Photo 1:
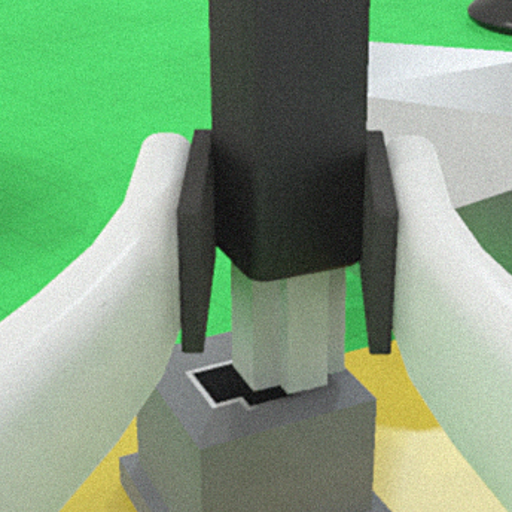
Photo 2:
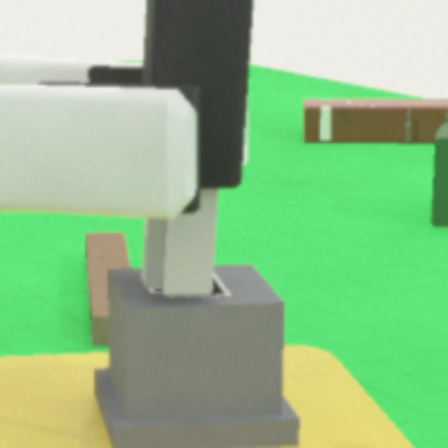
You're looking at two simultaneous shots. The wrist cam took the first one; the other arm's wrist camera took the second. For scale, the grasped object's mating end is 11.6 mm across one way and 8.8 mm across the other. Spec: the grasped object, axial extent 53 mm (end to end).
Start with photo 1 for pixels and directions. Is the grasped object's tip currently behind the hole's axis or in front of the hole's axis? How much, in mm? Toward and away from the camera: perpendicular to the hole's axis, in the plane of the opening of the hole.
0.2 mm in front
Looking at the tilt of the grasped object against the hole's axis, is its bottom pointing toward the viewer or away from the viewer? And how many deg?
3° toward
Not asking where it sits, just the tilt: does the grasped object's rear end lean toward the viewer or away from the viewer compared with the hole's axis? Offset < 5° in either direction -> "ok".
ok
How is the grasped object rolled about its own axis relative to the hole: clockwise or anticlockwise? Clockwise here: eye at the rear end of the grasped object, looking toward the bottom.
Clockwise
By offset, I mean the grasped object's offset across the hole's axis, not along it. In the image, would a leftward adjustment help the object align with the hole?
Yes
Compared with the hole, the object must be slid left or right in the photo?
Left
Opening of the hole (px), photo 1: (251, 376)
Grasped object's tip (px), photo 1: (288, 369)
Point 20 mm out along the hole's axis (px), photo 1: (249, 224)
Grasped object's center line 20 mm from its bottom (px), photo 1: (288, 213)
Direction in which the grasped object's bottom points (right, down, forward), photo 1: [0.00, 0.93, 0.37]
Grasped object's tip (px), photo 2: (182, 284)
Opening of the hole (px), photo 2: (192, 284)
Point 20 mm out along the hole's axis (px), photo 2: (193, 144)
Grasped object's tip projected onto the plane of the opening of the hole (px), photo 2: (182, 292)
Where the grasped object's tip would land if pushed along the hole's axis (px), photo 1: (288, 376)
